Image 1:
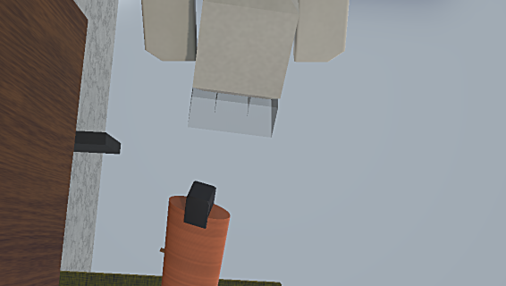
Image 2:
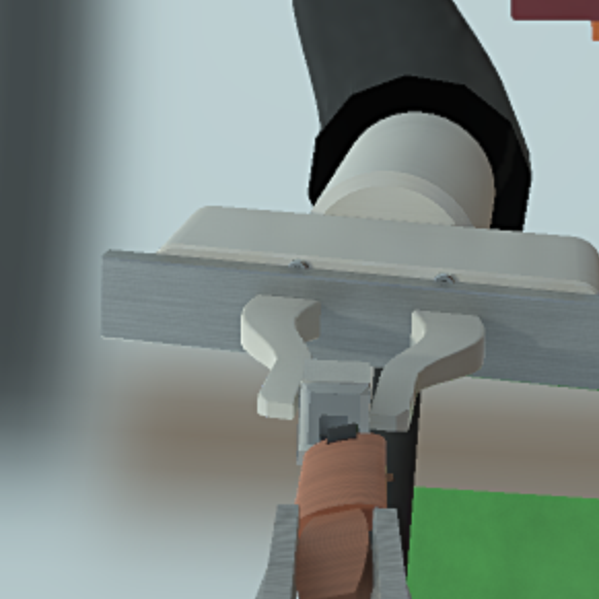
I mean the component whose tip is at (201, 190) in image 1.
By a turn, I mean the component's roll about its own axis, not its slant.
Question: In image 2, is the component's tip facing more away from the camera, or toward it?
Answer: Away
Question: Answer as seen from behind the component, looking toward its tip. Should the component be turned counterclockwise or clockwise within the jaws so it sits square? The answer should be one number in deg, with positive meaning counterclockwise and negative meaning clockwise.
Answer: -13.3
